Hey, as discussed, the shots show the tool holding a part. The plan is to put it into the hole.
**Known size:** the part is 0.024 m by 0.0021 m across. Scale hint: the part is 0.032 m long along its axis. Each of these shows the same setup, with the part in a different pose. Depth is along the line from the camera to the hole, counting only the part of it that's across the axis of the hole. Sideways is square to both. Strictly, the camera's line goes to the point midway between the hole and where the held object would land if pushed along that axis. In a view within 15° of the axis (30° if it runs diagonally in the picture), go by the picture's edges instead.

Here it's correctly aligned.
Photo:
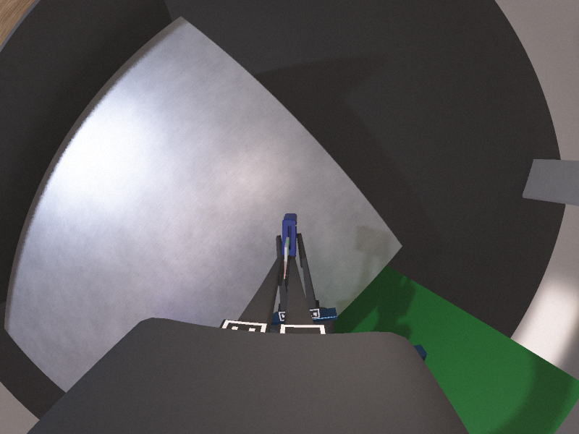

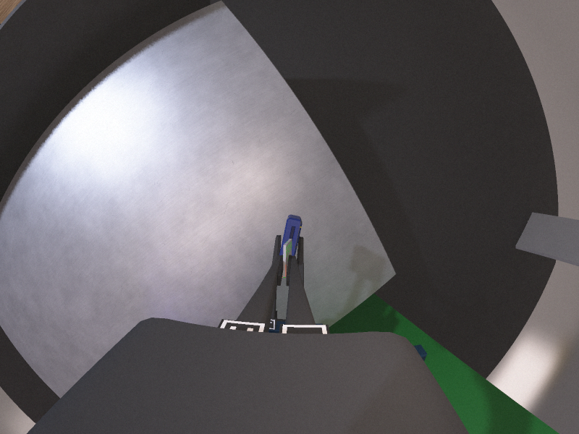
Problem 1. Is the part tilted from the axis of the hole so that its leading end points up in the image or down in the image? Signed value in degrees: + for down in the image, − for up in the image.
1.3

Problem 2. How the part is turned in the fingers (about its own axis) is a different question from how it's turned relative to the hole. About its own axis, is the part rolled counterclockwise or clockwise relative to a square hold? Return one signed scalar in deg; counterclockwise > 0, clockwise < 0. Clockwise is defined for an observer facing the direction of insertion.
0.0

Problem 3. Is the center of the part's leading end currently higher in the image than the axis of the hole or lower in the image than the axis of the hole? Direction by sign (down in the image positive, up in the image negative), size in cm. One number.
0.67

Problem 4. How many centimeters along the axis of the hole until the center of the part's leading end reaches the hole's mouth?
Hard to tell when looking along the axis: about 0.90 to 3.20 cm. A look from the side would help.

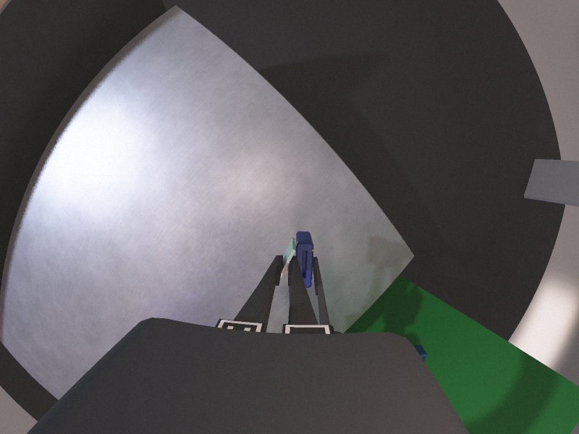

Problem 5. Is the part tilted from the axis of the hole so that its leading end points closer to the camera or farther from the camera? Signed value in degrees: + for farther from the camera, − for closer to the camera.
-1.6

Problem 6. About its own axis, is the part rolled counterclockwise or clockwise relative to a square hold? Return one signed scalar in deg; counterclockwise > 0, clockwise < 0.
-24.8

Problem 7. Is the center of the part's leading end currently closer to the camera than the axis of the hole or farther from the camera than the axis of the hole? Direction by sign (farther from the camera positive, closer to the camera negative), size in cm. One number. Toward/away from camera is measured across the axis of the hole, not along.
-1.46
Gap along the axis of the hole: 0.27 cm

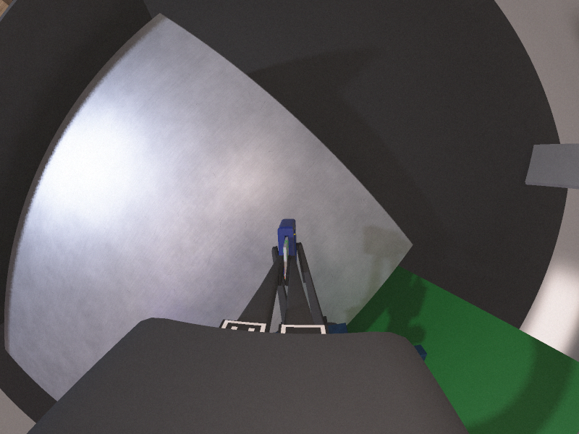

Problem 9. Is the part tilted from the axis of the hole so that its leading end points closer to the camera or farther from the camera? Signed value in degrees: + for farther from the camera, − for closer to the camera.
-0.1

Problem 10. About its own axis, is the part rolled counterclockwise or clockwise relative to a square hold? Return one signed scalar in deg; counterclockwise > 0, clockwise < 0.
3.4

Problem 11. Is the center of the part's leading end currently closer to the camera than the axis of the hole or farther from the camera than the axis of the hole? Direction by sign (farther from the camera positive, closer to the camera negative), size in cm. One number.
-0.02

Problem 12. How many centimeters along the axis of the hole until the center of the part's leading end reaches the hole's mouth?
Hard to tell from this far: about 0.00 to 0.90 cm. A closer look would settle it.

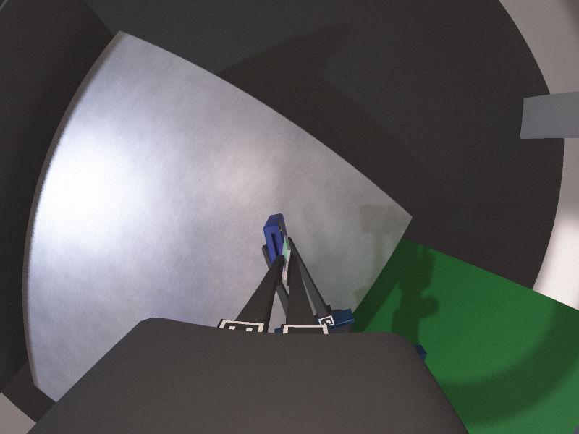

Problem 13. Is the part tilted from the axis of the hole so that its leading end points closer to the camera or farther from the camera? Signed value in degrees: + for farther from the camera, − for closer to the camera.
-1.2

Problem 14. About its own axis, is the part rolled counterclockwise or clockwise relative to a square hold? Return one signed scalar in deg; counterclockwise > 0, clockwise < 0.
-6.8
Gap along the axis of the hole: 0.21 cm

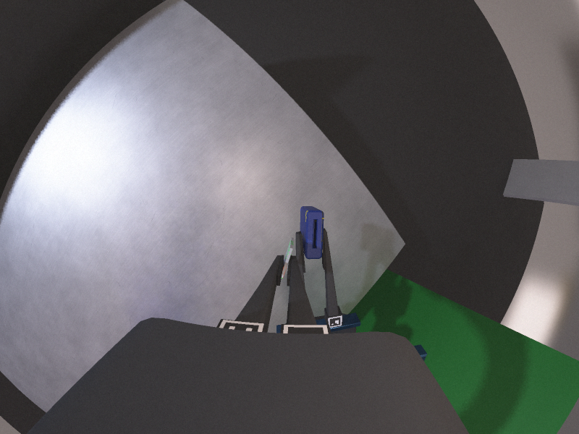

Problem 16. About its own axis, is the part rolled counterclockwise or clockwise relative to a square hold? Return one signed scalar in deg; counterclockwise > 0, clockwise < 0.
-16.9

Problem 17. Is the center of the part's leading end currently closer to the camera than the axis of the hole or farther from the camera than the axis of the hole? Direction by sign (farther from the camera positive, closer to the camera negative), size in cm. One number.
0.15

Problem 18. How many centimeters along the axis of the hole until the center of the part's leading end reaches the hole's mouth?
Hard to tell from this far: about 0.00 to 0.90 cm. A closer look would settle it.

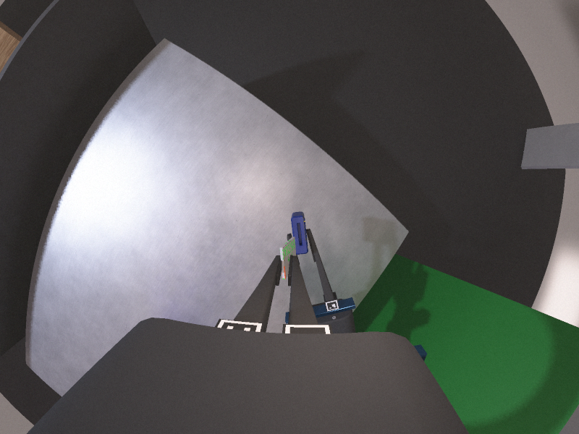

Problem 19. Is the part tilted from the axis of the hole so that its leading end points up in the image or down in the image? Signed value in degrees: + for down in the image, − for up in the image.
-2.5

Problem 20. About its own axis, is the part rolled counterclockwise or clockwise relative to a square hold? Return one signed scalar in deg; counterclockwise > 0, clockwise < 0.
5.5

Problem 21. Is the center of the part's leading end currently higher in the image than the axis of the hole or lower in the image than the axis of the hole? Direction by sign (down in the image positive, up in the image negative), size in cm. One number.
0.22

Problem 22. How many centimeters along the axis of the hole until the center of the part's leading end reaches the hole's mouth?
Hard to tell when looking along the axis: about 4.00 to 6.50 cm. A look from the side would help.

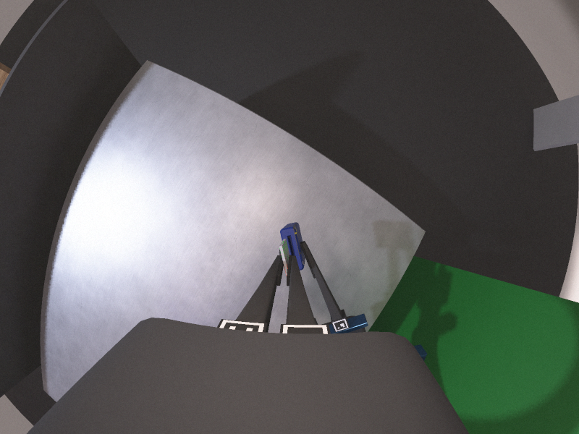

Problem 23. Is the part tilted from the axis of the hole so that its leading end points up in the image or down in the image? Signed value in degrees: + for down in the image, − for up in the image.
0.4

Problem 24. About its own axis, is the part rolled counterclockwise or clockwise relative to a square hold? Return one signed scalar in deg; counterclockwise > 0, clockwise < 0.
14.0

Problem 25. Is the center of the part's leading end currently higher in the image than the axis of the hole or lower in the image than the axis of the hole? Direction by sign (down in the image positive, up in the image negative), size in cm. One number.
-0.15

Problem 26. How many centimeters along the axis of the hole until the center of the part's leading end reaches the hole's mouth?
Hard to tell when looking along the axis: about 0.60 to 2.90 cm. A look from the side would help.
